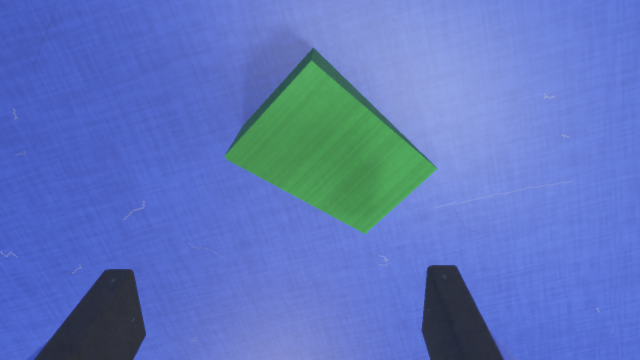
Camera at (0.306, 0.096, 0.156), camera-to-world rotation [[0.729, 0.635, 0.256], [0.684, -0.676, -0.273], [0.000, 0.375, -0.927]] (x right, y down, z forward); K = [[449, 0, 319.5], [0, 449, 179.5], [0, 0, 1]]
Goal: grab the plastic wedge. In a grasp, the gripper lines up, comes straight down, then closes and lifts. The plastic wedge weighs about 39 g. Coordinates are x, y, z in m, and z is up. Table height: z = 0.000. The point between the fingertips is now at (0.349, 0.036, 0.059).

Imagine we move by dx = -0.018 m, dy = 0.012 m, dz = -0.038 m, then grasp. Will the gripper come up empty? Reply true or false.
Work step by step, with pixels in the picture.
Open fingertips: (158, 175) and (388, 172)
Their height above the table: 0.022 m
Way in: clear.
The fingers overlap it by 0.012 m from their tips.
They meet a corner or a slope.
That's too steep for friction to hold.
Answer: true

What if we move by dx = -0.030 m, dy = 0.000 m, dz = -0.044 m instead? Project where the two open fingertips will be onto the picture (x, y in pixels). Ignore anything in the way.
(116, 170) and (337, 167)

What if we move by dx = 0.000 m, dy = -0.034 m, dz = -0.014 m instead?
(95, 339) and (333, 336)

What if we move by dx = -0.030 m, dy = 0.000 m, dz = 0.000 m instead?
(40, 234) and (342, 231)
